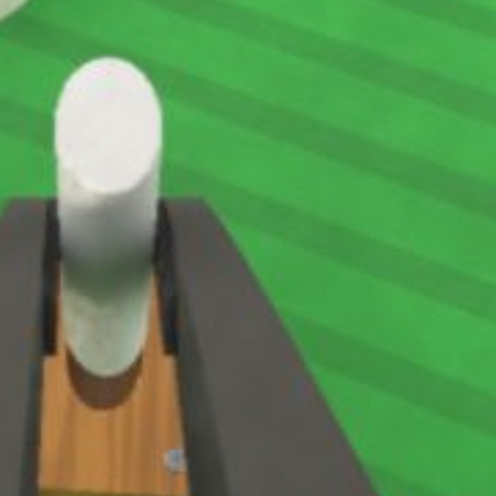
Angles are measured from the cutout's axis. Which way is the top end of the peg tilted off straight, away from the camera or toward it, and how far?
Away from the camera, 7 degrees
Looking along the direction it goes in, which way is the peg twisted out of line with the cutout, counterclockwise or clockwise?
It's twisted 3° counterclockwise out of line.
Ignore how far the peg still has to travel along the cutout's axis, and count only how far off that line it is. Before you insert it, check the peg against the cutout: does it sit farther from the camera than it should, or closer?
Closer
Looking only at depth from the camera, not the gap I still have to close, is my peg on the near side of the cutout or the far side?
It's on the near side.
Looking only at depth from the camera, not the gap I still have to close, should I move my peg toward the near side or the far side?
Toward the far side.
